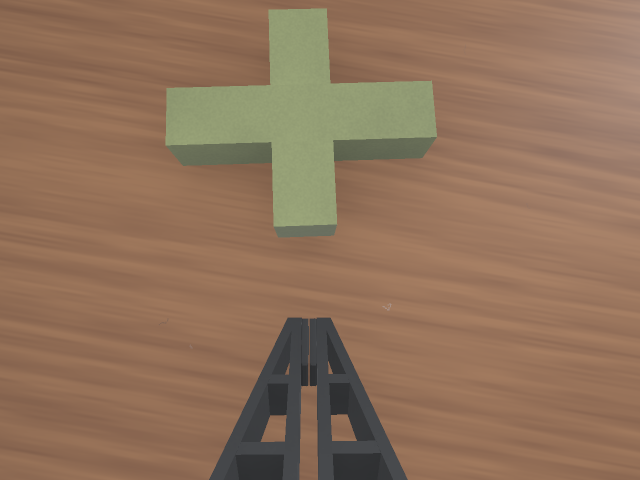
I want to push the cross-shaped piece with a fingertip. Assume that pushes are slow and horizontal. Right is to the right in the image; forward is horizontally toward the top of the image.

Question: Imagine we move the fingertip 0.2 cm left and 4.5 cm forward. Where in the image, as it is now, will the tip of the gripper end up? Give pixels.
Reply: [301, 164]

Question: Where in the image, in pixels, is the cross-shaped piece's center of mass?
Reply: [302, 125]

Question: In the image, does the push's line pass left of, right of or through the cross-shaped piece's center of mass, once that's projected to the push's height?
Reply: Through it

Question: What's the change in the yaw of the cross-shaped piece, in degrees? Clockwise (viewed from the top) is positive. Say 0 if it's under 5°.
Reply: 0
